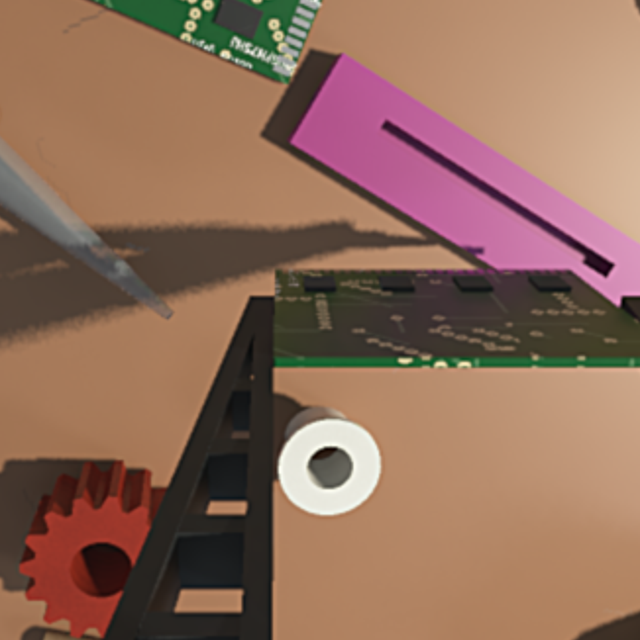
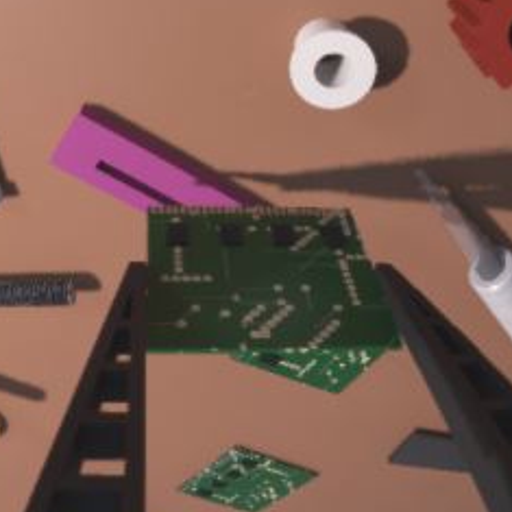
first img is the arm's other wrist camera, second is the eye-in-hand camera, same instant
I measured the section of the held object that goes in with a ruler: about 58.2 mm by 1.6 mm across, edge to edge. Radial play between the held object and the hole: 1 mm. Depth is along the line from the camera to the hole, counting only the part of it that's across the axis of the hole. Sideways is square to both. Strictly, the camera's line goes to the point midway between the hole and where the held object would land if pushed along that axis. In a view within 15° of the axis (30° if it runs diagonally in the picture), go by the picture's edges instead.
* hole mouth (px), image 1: (500,201)
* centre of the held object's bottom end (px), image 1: (421,272)
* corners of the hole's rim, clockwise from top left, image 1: (386,118), (615,264), (606,278), (376,134)
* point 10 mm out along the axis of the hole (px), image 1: (516,207)
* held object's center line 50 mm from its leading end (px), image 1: (473,354)
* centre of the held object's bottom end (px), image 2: (250,208)
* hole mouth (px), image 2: (182,209)
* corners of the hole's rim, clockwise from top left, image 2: (99,159), (262,248), (255,255), (94,167)
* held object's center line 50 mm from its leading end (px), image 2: (277,338)
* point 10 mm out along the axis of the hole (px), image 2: (180,230)
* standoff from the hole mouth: 13.1 mm
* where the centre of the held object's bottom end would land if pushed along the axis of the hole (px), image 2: (248,181)
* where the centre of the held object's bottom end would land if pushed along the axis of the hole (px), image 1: (406,260)
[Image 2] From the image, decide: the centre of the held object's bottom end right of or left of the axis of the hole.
right
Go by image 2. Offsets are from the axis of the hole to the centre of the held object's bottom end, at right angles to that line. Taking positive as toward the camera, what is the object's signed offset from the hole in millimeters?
+11.4 mm
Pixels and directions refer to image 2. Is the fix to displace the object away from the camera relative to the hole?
Yes
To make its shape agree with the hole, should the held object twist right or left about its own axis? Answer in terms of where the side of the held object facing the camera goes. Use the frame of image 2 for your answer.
right
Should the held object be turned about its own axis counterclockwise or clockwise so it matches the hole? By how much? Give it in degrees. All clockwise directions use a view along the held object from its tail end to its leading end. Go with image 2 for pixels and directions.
clockwise, 31.2°
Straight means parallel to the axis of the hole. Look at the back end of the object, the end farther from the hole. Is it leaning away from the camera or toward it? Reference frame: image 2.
Toward it
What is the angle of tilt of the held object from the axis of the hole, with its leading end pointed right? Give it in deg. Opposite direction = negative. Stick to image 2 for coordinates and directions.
-5.6
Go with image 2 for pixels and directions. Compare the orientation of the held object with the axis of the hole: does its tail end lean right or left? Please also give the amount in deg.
right, 5.6°
